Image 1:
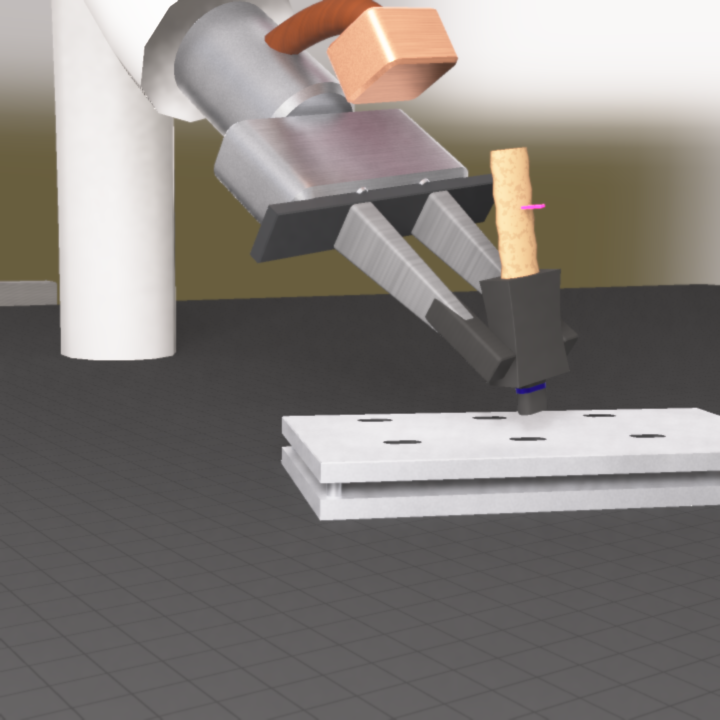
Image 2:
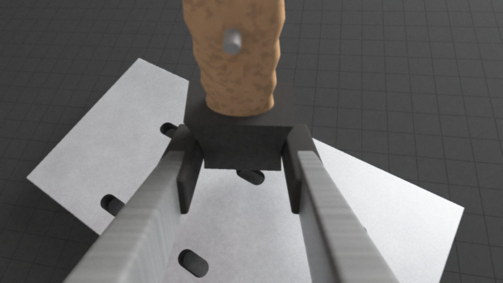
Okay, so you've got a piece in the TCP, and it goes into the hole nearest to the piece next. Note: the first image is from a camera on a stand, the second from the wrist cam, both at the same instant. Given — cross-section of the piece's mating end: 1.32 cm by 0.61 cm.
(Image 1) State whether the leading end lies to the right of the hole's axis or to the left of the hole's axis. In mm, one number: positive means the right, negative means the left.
2

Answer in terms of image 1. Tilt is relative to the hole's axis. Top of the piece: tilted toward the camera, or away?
Toward

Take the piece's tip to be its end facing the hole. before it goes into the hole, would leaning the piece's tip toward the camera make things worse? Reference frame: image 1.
no

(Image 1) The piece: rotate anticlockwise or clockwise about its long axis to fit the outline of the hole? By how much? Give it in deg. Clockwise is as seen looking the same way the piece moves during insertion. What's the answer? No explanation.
Clockwise, 30°

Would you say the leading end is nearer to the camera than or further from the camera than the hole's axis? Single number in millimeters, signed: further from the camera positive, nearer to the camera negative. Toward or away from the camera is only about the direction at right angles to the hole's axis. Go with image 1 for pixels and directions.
1
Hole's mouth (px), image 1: (527, 439)
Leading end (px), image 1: (533, 411)
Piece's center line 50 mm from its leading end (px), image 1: (520, 272)
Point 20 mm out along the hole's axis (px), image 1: (529, 383)
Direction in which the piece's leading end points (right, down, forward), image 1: [0.12, 0.98, 0.16]
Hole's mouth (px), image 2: (250, 174)
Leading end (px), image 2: (244, 163)
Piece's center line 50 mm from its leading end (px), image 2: (239, 100)
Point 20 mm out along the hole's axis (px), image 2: (243, 155)
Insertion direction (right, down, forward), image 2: [0.12, 0.46, 0.88]
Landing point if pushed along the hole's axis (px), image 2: (247, 172)
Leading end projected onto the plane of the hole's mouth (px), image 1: (532, 438)
